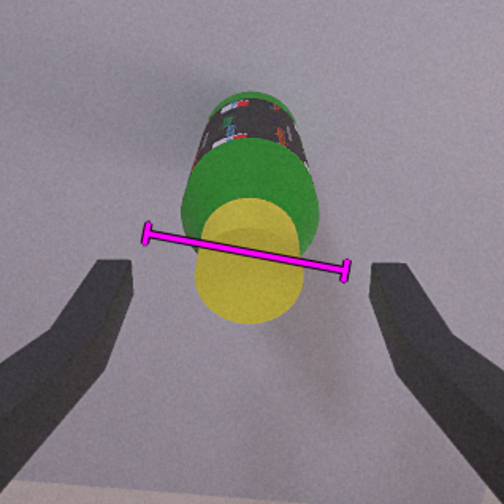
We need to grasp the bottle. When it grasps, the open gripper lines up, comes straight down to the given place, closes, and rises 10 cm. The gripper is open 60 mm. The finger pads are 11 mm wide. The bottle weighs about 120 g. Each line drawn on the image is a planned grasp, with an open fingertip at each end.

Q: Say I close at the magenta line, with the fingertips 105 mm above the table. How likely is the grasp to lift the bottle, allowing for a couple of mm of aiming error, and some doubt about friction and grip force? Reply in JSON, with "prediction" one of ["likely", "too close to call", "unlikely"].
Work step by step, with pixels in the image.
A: Open fingertips: [146, 233] and [345, 270]
Way in: clear.
The fingers overlap it by 22 mm from their tips.
Width at the pads: 28 mm
Once gripped, the pads press on it head-on.
Weight: about 120 g
Center of mass: [250, 178], 4 mm horizontally from the middle of where it's gripped
The pads can hold that.
Answer: {"prediction": "likely"}
